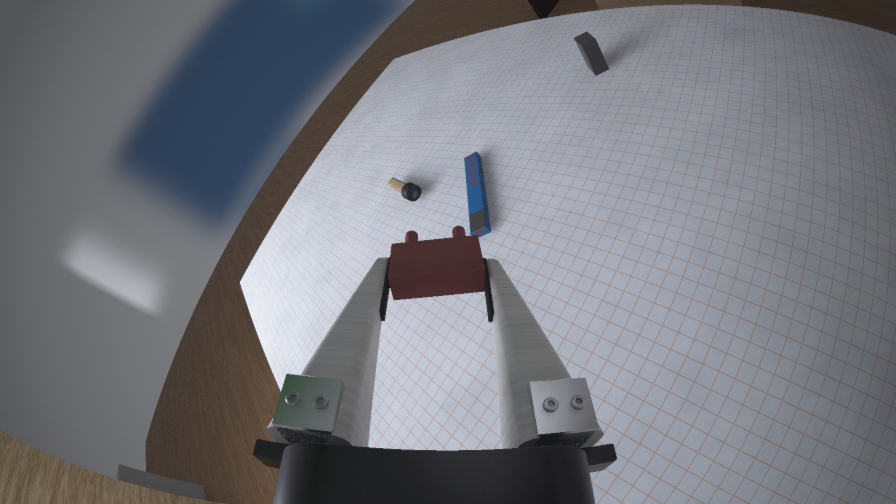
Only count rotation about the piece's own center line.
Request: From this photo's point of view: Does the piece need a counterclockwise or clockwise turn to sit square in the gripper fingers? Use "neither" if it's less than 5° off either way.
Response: clockwise

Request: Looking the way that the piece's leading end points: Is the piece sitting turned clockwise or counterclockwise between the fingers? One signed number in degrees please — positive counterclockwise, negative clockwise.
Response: 6
